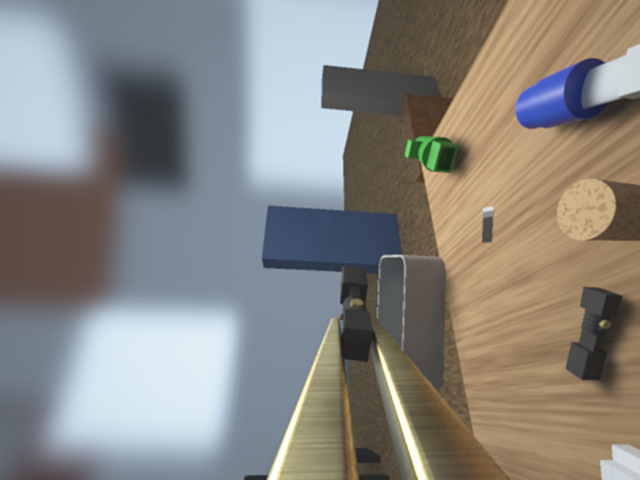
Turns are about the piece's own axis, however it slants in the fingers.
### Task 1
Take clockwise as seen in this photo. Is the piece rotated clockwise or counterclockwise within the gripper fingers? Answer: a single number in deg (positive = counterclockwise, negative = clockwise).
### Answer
-6
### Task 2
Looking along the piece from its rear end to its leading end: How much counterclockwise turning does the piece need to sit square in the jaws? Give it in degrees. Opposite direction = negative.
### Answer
6
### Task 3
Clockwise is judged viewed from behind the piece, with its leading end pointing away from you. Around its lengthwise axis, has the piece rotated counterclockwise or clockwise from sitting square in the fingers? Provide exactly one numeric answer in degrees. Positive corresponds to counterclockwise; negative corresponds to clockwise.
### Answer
-6
